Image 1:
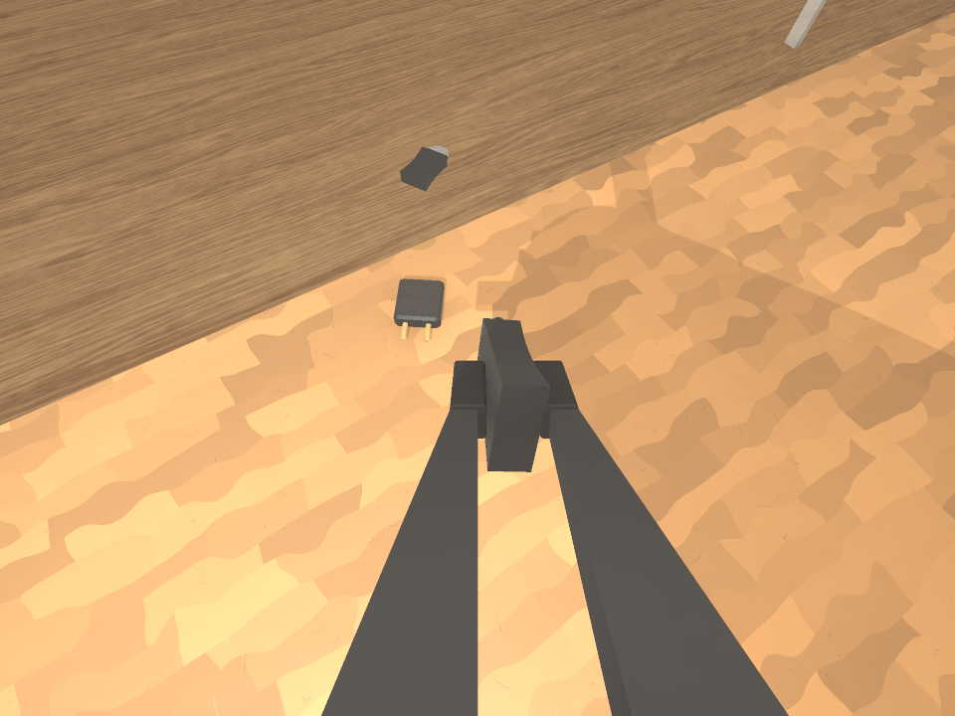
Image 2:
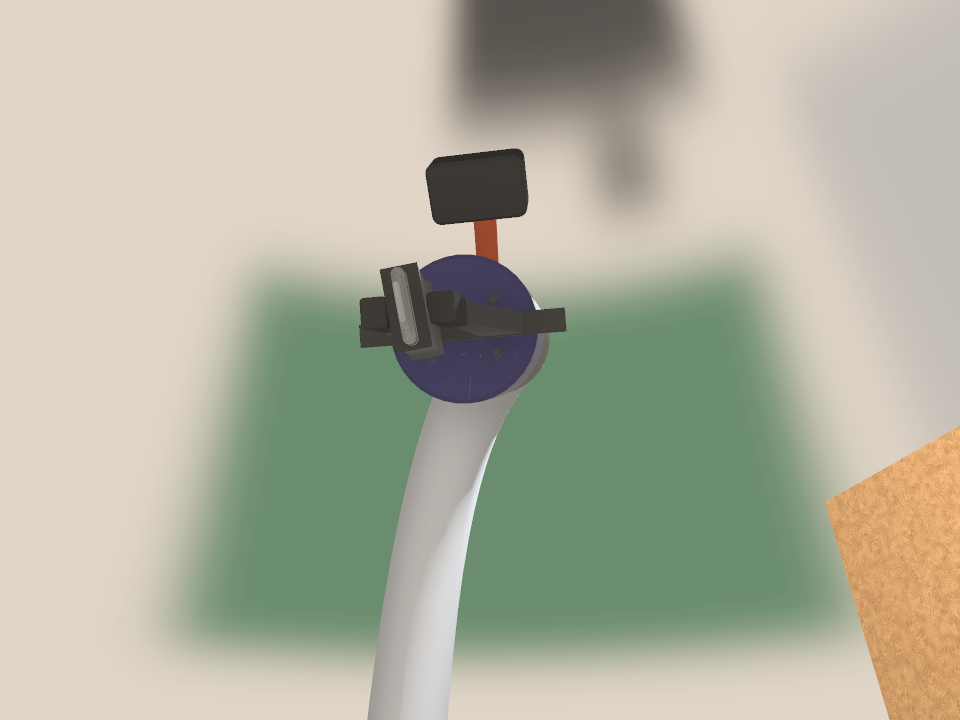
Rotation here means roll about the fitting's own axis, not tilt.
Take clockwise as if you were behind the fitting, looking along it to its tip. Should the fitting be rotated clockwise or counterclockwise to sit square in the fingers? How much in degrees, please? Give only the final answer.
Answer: counterclockwise, 7°
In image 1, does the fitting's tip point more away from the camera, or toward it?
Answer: away
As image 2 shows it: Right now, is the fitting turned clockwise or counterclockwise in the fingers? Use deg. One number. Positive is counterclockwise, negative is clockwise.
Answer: 7
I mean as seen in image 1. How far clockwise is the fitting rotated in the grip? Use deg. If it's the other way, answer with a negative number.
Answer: 7
